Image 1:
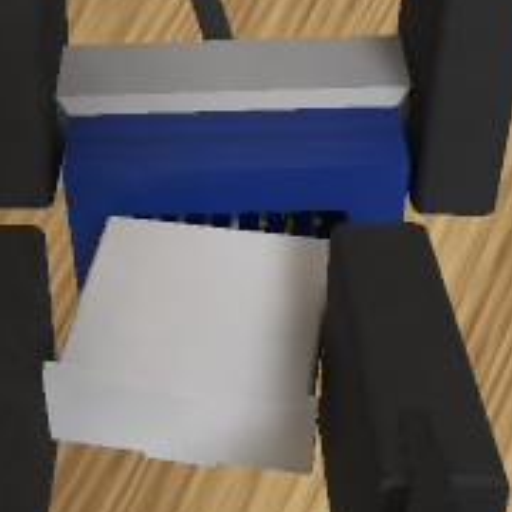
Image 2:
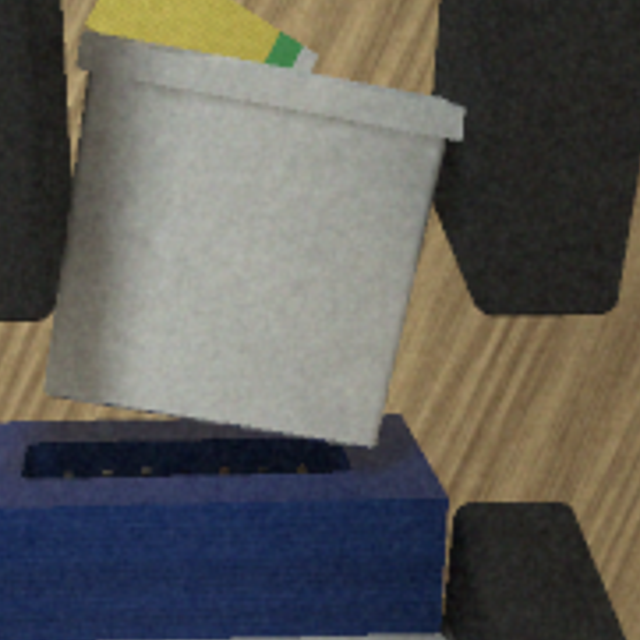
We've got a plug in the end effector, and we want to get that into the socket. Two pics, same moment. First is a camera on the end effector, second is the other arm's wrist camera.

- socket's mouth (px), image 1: (235, 243)
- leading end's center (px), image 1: (220, 256)
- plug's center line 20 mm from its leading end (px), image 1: (184, 396)
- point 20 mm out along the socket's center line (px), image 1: (240, 378)
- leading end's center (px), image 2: (209, 408)
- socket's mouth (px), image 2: (185, 457)
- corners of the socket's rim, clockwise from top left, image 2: (27, 442), (338, 436), (353, 472), (20, 479)
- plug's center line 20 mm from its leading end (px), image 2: (261, 125)
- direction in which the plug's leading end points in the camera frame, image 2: [-0.18, 0.90, 0.39]
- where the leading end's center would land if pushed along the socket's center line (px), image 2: (209, 465)
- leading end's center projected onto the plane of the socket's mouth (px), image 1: (219, 229)

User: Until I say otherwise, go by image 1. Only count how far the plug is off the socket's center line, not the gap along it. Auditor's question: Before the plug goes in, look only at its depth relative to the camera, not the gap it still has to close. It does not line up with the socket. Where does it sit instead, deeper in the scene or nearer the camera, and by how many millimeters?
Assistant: Nearer the camera, 2.2 mm

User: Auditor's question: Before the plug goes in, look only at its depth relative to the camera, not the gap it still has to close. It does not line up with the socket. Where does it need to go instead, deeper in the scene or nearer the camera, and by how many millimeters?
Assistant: Deeper in the scene, 2.2 mm

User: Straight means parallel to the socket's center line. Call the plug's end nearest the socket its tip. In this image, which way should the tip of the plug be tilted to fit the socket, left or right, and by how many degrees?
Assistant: Left, 10.6 degrees

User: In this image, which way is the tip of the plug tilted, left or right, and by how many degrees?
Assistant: Right, 10.6 degrees

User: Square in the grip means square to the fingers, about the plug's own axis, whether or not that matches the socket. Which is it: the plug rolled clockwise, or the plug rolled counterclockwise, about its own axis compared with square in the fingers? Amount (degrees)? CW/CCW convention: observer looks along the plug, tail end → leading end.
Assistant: counterclockwise, 0.6°

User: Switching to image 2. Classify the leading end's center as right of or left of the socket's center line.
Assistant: right

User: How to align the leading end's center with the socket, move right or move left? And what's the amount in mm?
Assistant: left, 1.8 mm
